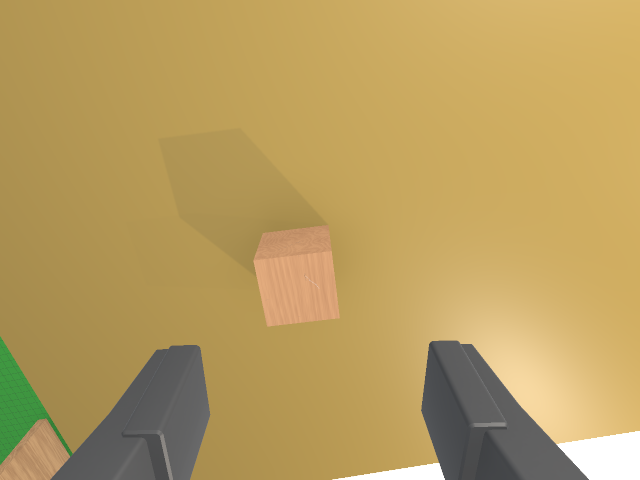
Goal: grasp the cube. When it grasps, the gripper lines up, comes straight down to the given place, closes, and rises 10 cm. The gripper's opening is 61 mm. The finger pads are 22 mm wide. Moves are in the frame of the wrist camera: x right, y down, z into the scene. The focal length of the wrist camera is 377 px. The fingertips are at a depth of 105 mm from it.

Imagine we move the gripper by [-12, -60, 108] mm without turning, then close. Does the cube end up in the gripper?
No.
